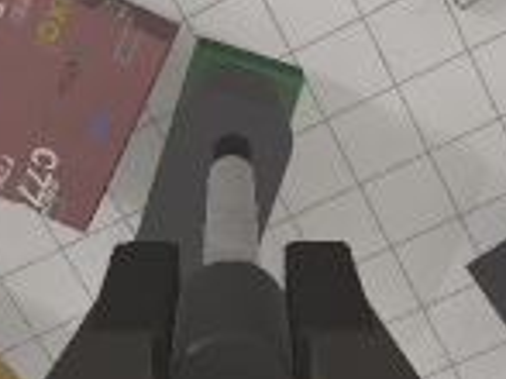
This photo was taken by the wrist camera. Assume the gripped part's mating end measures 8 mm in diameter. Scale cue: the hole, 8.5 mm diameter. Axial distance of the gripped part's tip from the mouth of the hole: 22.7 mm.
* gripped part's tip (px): [231, 176]
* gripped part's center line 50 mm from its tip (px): [231, 317]
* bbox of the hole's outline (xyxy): [211, 133, 252, 172]
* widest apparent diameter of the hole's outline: 41 px
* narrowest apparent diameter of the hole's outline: 39 px
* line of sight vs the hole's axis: 19°
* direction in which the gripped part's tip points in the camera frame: [0.00, -0.25, 0.97]
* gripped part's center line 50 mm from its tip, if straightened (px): [218, 318]
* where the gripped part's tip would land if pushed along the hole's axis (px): [234, 138]

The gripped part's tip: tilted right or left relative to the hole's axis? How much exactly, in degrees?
left, 2°

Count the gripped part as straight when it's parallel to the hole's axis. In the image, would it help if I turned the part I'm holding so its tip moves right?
Yes

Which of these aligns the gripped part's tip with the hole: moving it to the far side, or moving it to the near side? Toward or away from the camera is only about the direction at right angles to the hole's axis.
far side
